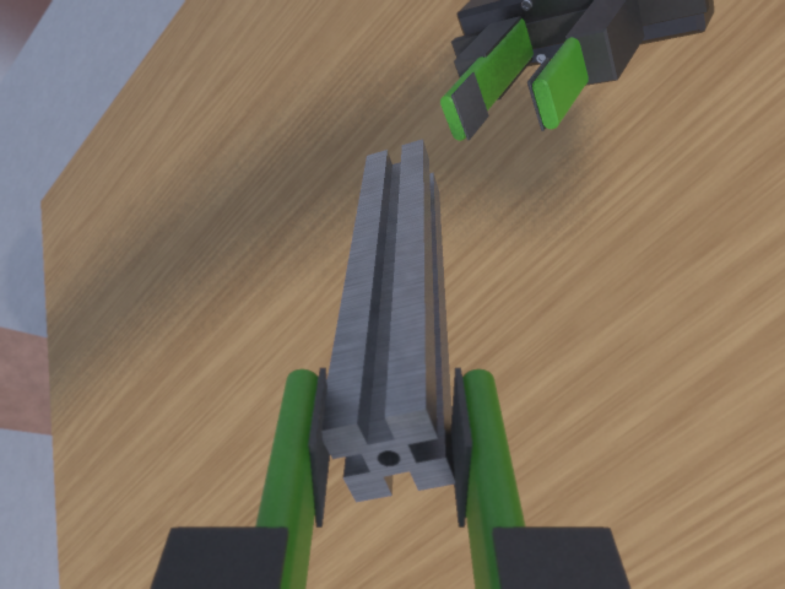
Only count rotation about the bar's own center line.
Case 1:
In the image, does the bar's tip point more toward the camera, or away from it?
away
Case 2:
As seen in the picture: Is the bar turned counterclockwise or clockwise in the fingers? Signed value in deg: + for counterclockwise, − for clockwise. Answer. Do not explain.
18
